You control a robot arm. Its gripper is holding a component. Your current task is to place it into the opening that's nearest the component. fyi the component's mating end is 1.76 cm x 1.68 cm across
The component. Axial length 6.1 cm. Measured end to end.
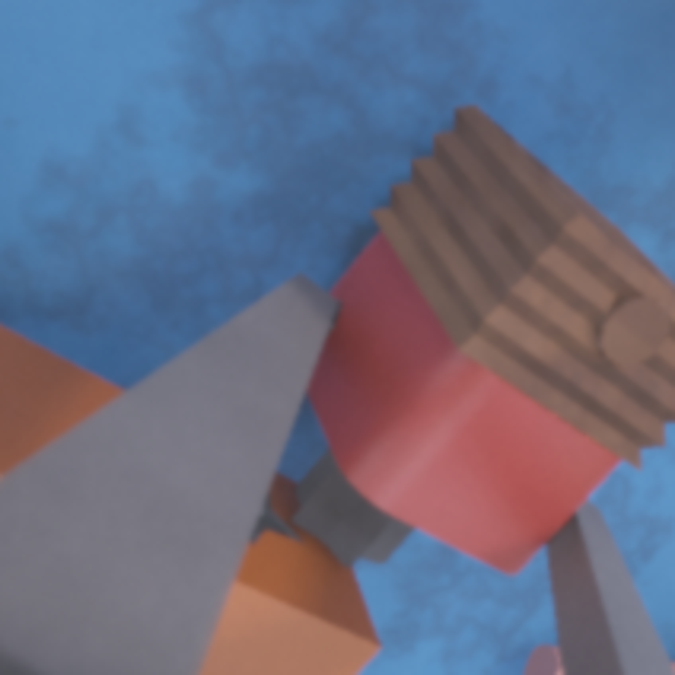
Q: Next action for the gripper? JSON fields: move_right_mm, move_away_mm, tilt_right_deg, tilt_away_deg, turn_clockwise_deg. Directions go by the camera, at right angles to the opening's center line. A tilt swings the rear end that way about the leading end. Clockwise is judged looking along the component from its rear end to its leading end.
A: {"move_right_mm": -13.1, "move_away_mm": -7.7, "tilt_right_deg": 0, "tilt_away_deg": 0, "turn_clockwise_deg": 2}

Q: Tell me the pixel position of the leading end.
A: x=332, y=533

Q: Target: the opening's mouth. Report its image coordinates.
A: x=240, y=499

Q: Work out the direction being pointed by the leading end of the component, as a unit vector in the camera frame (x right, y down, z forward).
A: [-0.66, 0.72, 0.19]

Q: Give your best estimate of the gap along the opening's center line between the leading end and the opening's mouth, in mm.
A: 1.8

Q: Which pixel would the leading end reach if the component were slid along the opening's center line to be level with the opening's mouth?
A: x=325, y=541

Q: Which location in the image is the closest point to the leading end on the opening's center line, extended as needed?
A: x=248, y=490
